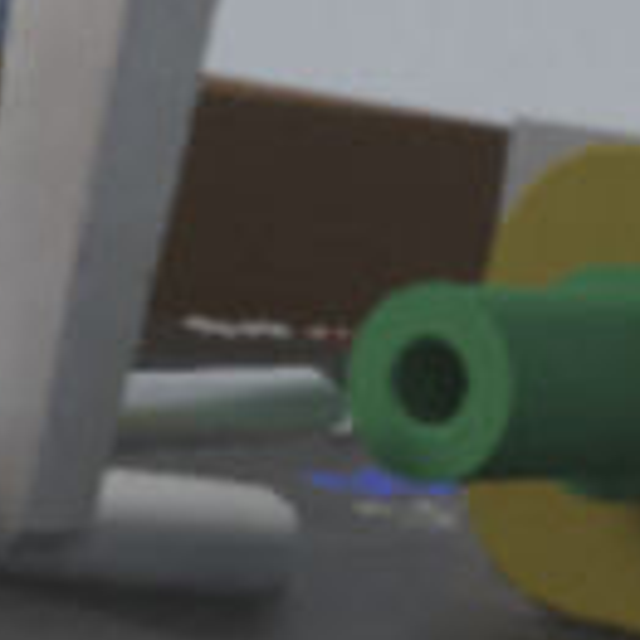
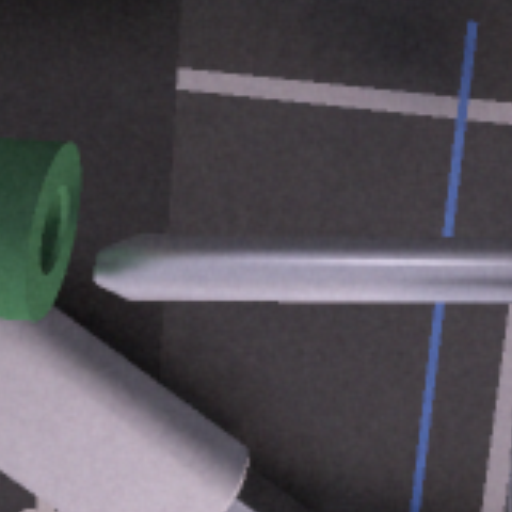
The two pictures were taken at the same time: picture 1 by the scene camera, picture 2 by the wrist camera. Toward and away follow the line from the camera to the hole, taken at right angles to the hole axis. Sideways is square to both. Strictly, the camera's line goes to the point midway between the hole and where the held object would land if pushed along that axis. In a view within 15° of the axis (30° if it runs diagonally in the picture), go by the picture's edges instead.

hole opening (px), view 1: (428, 384)
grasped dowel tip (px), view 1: (331, 406)
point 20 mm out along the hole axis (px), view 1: (241, 386)
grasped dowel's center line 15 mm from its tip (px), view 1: (201, 412)
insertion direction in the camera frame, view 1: [0.57, 0.06, 0.82]
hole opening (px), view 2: (54, 229)
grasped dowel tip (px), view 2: (99, 266)
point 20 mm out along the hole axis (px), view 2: (295, 245)
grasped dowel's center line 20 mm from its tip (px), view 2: (332, 268)
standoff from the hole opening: 3 mm
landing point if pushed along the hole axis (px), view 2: (65, 264)
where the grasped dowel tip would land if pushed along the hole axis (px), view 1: (357, 405)

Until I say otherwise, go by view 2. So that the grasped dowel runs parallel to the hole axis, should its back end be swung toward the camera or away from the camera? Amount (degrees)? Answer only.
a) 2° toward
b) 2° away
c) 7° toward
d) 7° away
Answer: b

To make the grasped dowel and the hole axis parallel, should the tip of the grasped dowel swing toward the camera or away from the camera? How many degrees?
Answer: 2° toward

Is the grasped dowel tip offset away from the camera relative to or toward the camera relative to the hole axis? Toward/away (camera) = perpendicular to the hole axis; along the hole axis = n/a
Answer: away

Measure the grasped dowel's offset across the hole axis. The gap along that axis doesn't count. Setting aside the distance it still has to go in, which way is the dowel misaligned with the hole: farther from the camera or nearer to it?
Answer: Farther

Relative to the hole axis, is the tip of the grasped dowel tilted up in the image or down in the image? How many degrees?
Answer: 3° down

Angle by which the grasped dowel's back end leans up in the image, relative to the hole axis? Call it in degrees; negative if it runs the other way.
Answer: 3

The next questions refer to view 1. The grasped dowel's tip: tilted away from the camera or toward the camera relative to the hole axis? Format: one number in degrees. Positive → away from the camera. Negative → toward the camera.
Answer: 4

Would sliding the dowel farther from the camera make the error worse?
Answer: Yes

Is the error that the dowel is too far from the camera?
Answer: Yes
